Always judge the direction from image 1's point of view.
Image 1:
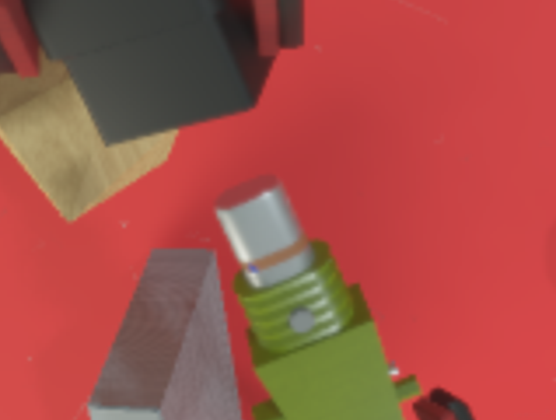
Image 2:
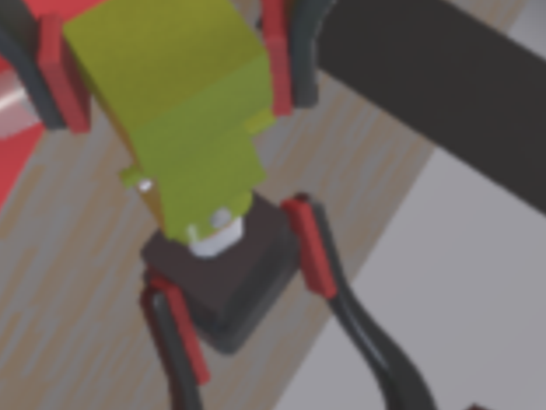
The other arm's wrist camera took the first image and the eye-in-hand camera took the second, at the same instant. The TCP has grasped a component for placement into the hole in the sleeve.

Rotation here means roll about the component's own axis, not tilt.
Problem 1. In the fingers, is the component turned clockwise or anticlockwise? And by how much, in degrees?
29° clockwise
